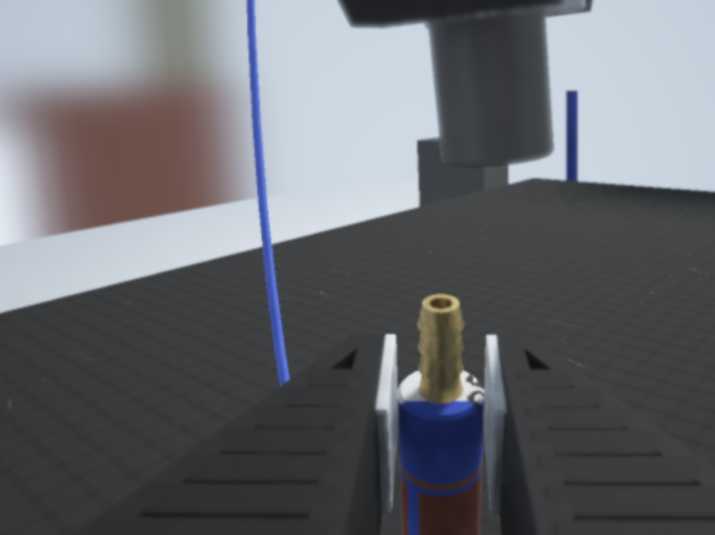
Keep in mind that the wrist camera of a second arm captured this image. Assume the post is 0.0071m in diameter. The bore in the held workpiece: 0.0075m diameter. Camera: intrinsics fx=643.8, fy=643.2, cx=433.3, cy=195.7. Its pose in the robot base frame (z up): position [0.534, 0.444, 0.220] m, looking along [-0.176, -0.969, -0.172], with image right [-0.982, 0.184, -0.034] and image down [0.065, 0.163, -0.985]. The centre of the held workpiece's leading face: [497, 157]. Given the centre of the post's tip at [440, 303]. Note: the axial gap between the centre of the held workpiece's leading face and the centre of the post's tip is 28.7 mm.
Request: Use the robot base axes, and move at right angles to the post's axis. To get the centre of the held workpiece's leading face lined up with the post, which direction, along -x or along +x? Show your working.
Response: Move right ≈ -6.8 mm, along [-0.97, 0.23, -0.04]
Move to the far side ≈ 20.5 mm, along [-0.24, -0.96, 0.16]
x: -6.8 × -0.97 + 20.5 × -0.24 = 1.7 mm
Final answer: +x

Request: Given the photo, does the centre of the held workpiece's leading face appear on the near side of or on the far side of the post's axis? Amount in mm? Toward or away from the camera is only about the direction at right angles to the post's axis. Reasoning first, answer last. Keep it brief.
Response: Leading end at [497, 157], post at [440, 303]
Gap along the axis ≈ 28.7 mm
Pushed straight on, it lands at [490, 387]
Its miss has a component of 82.2 px to the near side
Scale that way ≈ 4.01 px/mm
Offset = 82.2 / 4.01 = 20.5 mm
Final answer: 20.5 mm to the near side

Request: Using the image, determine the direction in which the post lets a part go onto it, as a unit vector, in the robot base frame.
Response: [0.00, -0.17, -0.99]

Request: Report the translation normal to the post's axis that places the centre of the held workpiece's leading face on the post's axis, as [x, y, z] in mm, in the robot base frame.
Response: [1.7, -21.2, 3.6]

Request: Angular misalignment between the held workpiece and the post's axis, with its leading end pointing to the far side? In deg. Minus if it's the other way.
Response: -7

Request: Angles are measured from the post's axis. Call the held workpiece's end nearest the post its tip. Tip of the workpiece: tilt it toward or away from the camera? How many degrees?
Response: Away, 7°

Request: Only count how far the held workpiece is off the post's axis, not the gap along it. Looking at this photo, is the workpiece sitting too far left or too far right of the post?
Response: It's sitting too far right.

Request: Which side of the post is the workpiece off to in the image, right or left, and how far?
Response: Right, 6.8 mm

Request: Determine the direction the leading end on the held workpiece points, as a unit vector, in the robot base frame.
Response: [-0.07, -0.02, -1.00]
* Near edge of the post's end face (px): [440, 312]
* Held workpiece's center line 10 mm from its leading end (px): [489, 60]
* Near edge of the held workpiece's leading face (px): [499, 166]
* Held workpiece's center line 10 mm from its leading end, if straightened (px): [500, 60]
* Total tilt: 9°
